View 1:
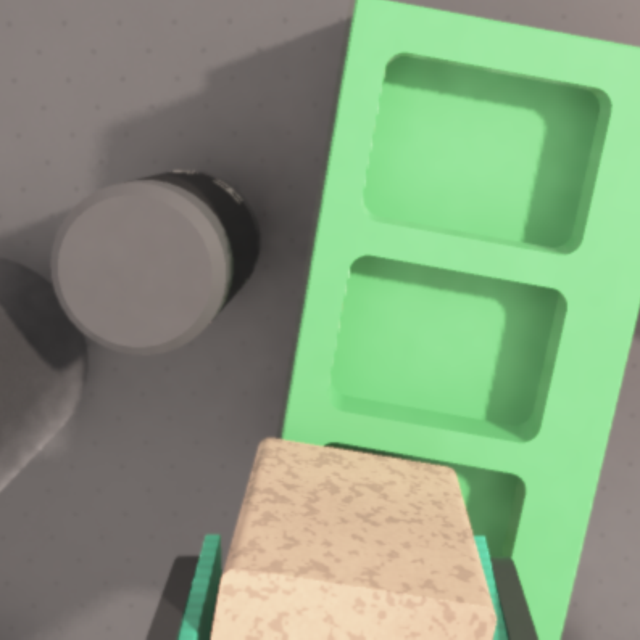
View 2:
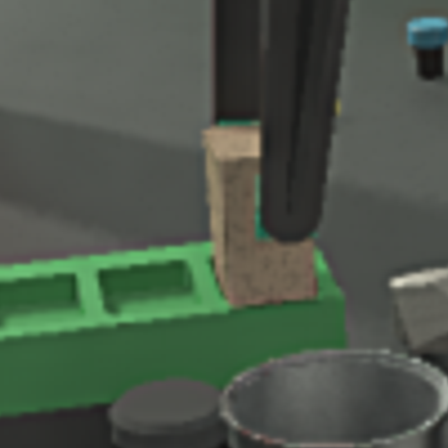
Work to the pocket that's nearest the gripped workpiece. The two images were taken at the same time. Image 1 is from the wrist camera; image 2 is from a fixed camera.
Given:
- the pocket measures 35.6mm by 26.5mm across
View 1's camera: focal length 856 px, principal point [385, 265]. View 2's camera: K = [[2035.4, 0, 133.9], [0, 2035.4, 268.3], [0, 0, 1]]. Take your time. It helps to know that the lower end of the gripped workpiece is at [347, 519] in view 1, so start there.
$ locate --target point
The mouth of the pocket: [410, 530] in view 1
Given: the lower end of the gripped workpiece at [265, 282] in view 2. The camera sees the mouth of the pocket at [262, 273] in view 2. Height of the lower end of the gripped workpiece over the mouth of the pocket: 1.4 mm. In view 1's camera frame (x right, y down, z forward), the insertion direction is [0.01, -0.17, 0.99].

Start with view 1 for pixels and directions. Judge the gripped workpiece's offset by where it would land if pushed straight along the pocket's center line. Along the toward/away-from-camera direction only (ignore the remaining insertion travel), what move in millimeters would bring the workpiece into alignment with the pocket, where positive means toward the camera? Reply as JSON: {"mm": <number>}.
{"mm": -2}

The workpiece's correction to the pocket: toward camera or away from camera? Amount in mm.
Away from camera, 2 mm.

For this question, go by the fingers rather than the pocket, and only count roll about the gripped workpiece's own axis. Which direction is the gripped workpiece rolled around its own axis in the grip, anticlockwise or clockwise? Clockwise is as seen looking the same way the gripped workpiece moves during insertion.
clockwise

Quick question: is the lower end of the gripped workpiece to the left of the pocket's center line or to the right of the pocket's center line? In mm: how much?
left, 11 mm

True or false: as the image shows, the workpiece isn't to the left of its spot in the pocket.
False

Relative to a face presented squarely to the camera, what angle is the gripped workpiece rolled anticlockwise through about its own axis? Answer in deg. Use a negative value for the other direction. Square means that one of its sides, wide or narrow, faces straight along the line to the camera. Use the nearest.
-9.6
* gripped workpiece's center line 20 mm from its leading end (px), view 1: [346, 585]
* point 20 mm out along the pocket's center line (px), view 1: [411, 596]
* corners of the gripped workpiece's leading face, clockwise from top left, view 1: [260, 436], [458, 468], [429, 599], [237, 569]
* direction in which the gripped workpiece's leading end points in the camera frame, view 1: [-0.04, -0.18, 0.98]
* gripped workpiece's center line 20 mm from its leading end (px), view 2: [260, 212]
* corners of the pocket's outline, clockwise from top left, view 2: [206, 256], [297, 245], [321, 290], [224, 302]
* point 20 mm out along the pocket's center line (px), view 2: [257, 205]
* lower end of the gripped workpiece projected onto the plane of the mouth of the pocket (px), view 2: [265, 287]
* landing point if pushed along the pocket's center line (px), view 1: [347, 515]

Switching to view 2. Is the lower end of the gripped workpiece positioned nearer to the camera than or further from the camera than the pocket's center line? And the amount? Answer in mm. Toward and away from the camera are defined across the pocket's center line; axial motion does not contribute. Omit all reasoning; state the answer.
nearer, 11 mm

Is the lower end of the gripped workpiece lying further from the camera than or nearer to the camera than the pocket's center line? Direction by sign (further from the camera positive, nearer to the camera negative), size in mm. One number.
-11
